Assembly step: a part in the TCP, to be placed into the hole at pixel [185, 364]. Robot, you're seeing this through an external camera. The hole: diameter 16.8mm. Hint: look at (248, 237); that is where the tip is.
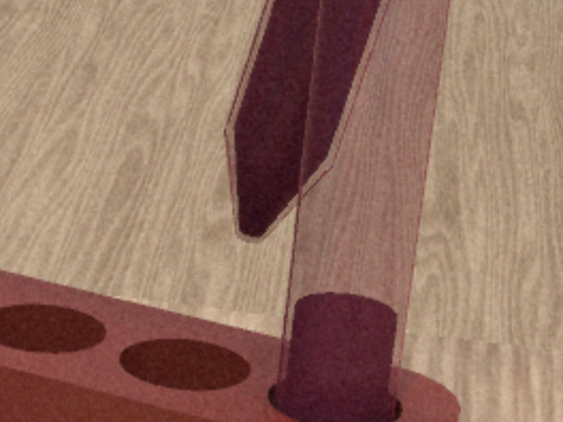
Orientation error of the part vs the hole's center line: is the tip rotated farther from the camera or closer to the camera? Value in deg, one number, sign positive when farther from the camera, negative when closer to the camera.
3
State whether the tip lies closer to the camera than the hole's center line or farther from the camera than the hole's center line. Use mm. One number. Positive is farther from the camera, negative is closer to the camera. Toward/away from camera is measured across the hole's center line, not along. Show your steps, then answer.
Tip at (248, 237), hole at (185, 364)
Gap along the axis ≈ 11.9 mm
Pushed straight in, it lands at (239, 321)
Its miss has a component of 47.9 px farther from the camera
Scale that way ≈ 2.89 px/mm
Offset = 47.9 / 2.89 = 16.6 mm
=> 16.6
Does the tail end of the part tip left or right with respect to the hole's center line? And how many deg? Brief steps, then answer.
Tip at (248, 237)
20 mm back along its center line: (294, 99)
If it were straight, that would be at (264, 90)
The difference has a component of 30.9 px right
At about 7.85 px/mm, that's 30.9 / 7.85 = 3.9 mm
Its tail end leans asin(3.9 / 20) = 11° that way, so its tip points left
=> 11 degrees right
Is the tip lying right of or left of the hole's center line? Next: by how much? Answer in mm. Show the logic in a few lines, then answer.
Tip at (248, 237), hole at (185, 364)
Gap along the axis ≈ 11.9 mm
Pushed straight in, it lands at (239, 321)
Its miss has a component of 49.9 px right
Scale that way ≈ 7.71 px/mm
Offset = 49.9 / 7.71 = 6.5 mm
=> 6.5 mm right
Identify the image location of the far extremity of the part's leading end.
(249, 232)
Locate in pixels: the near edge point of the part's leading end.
(247, 242)
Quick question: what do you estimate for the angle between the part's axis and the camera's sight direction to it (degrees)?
68
